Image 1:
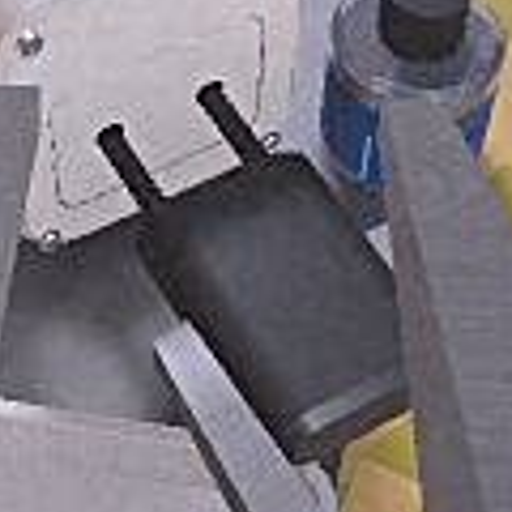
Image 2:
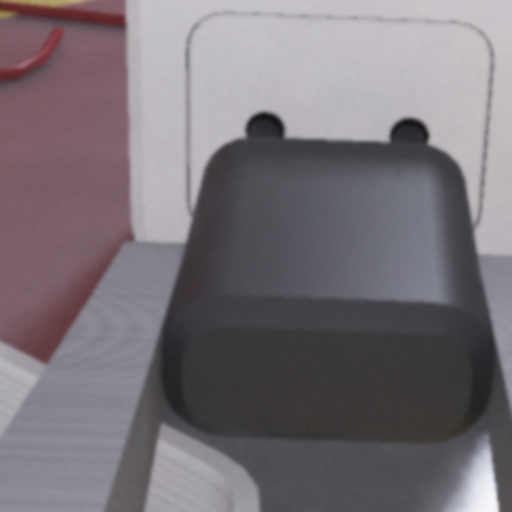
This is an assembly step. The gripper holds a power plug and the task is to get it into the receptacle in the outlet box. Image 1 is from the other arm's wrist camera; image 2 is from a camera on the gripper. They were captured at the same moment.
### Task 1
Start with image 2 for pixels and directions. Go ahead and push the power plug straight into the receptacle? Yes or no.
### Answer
Yes. It's lined up and straight, so push it straight in.
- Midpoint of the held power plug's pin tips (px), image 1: (160, 116)
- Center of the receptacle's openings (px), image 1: (160, 113)
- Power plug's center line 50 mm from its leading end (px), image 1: (319, 343)
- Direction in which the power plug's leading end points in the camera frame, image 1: [-0.51, -0.68, 0.52]
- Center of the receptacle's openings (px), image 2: (337, 133)
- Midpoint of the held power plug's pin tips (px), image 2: (336, 136)
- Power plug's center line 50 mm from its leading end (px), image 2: (329, 311)
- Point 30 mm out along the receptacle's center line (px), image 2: (333, 227)
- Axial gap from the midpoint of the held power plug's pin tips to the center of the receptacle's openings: 0.2 mm
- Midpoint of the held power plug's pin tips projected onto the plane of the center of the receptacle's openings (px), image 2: (336, 136)
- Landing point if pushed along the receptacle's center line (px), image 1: (159, 115)
